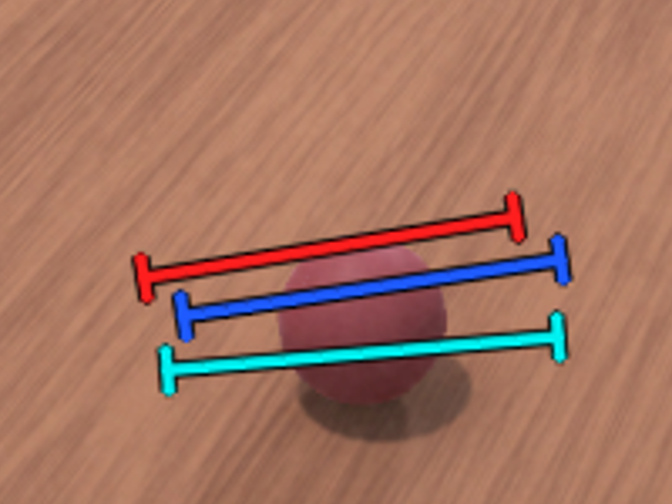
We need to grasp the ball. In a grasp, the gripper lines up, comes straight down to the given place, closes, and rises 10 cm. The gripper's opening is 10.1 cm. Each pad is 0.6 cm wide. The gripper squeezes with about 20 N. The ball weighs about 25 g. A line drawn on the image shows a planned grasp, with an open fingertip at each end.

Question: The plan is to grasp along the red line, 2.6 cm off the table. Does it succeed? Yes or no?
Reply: No
